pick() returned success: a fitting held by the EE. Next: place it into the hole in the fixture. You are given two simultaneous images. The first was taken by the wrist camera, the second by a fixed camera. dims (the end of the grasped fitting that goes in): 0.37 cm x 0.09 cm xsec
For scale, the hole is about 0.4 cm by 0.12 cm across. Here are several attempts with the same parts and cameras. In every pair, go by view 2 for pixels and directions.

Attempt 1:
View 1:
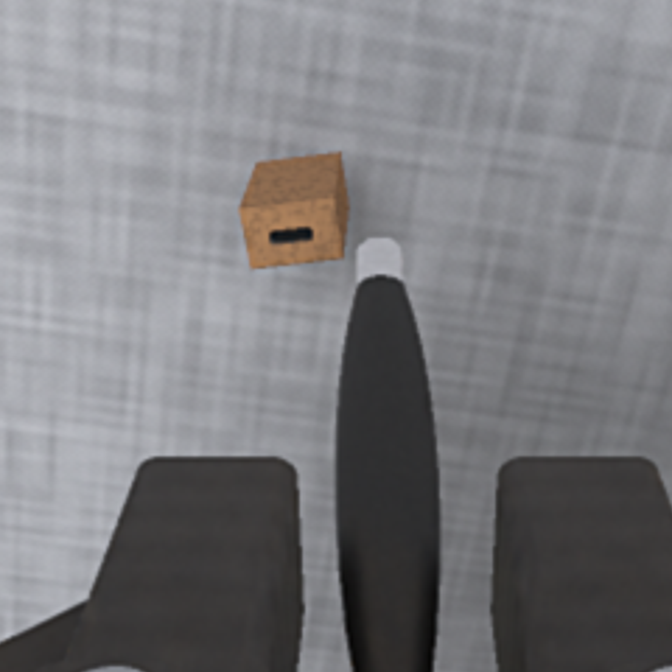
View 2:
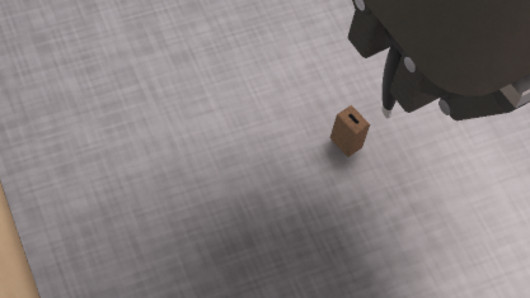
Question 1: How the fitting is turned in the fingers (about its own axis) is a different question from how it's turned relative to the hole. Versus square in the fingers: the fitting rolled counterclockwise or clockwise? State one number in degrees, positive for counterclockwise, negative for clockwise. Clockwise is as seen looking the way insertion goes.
0

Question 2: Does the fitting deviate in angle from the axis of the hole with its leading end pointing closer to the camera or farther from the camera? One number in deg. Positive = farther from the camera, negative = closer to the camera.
8

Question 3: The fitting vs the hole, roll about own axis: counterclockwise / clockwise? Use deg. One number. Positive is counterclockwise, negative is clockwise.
-7

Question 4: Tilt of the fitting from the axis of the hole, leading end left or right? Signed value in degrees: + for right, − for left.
4

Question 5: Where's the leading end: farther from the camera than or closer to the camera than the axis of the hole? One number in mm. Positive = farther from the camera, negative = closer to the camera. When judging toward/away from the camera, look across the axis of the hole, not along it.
-2
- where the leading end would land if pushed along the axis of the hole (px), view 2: (379, 134)
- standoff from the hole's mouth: 11 mm

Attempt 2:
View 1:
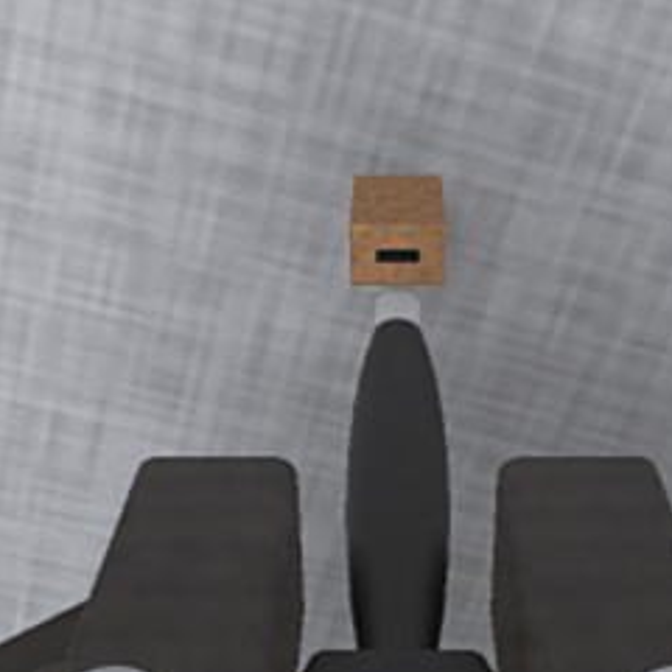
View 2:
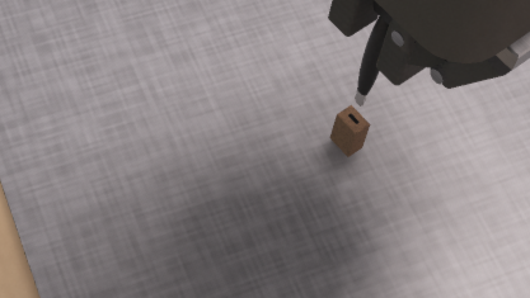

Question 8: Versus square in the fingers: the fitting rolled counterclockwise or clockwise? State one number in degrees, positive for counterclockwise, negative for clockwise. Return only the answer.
0

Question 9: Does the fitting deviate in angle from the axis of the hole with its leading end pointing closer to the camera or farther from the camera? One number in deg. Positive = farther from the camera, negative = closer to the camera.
0

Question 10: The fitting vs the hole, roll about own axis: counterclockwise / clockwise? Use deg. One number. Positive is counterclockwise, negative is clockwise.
0

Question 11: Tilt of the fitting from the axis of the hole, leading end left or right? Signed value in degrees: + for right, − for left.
0

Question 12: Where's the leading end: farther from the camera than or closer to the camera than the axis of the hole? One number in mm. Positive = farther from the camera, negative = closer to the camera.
0
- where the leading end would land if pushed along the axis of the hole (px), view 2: (353, 118)
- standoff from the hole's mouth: 9 mm

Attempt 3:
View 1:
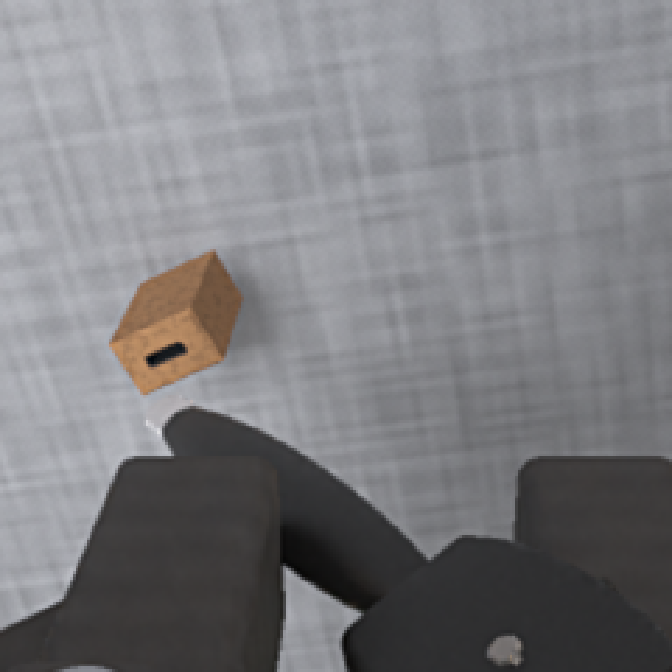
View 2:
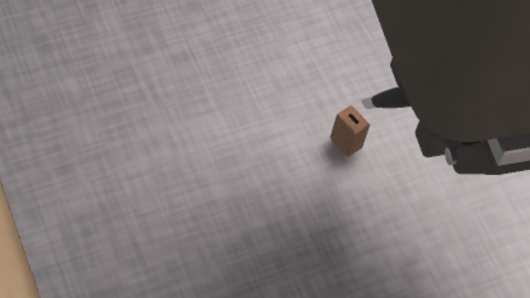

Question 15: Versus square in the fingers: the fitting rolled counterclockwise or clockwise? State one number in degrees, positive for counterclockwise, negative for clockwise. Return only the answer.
29

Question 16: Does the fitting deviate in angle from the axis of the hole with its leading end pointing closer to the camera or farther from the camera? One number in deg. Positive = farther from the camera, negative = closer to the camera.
19

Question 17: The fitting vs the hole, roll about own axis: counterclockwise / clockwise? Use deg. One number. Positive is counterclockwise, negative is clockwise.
-1

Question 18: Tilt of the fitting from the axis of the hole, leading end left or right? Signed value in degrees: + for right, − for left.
-27

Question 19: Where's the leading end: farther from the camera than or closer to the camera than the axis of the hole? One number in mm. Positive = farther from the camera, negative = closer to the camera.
-1
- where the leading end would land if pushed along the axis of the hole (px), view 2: (357, 122)
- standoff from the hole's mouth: 11 mm

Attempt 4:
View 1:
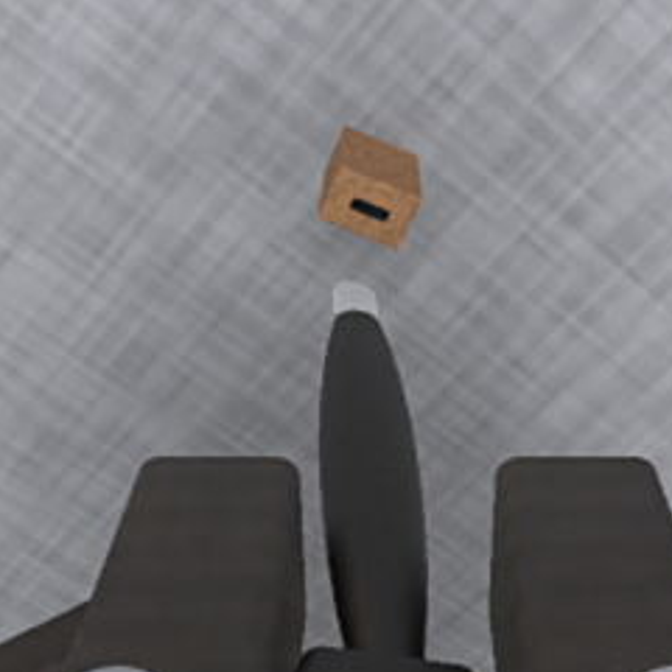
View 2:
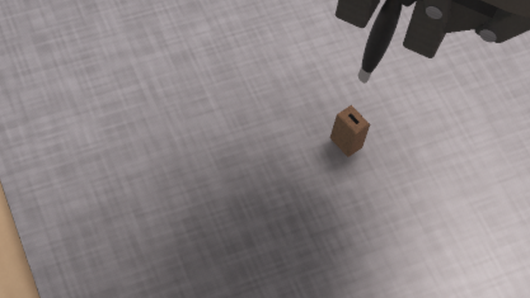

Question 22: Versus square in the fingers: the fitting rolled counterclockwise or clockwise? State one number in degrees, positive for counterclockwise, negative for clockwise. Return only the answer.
-14

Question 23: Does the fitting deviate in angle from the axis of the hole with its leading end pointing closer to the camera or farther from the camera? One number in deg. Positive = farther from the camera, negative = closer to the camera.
2

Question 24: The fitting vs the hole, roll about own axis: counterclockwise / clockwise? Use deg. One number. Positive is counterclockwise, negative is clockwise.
10

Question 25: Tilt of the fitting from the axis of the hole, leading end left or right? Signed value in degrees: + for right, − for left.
-3

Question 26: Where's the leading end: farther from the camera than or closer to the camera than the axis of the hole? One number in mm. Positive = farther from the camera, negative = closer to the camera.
1
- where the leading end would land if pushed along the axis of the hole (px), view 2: (350, 115)
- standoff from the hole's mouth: 20 mm

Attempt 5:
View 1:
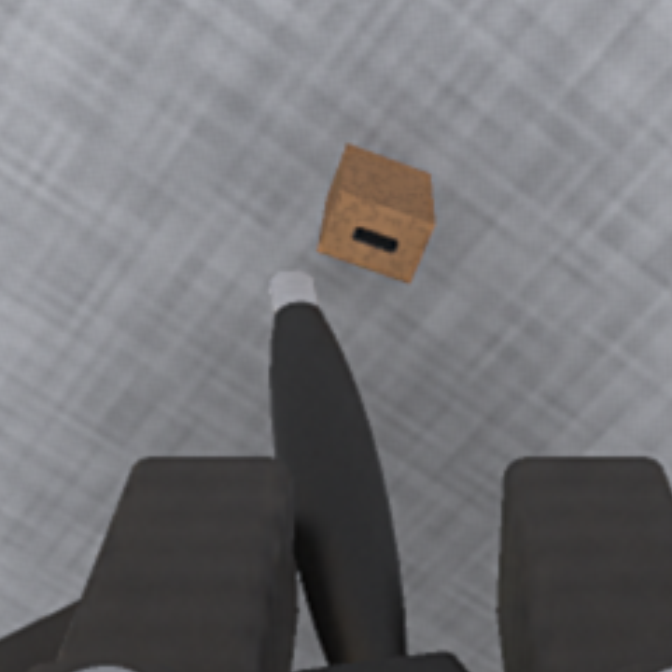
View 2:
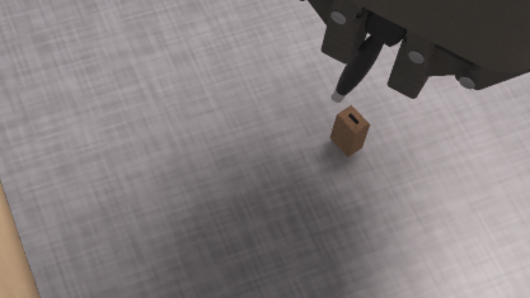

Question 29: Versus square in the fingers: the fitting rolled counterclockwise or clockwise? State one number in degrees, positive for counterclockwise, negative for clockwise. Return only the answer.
0

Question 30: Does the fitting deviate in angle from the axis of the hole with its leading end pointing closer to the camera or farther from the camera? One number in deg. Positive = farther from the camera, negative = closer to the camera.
6

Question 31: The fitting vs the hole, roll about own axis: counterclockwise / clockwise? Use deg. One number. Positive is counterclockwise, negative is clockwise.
21

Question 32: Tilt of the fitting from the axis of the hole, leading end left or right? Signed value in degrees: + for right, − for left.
-9

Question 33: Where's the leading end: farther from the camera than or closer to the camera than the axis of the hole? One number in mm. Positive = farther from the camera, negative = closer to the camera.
1
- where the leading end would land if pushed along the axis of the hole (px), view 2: (332, 110)
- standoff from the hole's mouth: 5 mm
